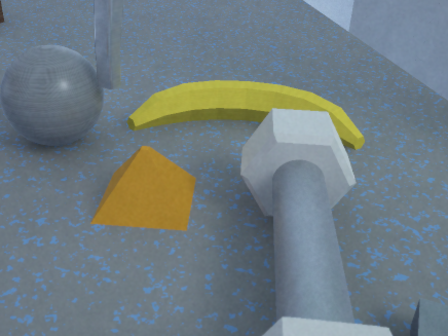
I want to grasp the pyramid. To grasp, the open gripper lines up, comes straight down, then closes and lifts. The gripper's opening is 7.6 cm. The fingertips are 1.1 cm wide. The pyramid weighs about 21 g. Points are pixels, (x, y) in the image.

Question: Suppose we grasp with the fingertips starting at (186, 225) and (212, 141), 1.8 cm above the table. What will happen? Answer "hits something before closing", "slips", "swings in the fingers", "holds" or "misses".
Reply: misses
